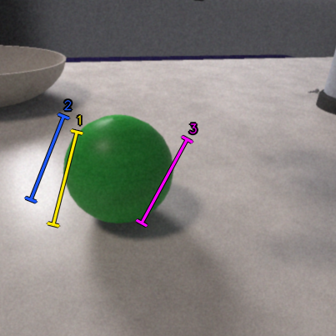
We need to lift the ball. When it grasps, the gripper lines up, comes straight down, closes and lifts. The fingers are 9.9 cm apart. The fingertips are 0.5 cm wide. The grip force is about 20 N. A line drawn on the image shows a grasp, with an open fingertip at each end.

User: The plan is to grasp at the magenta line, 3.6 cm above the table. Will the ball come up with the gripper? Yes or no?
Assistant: No
